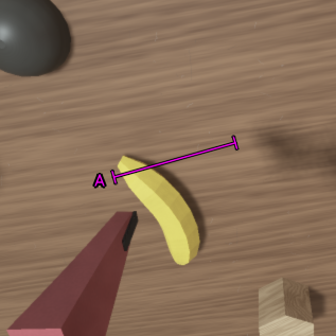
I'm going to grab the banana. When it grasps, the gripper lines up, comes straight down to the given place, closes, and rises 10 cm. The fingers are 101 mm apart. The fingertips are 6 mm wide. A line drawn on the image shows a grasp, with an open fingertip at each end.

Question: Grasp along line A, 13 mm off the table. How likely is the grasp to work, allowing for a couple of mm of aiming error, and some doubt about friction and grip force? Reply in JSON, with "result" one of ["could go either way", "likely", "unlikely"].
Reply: {"result": "unlikely"}
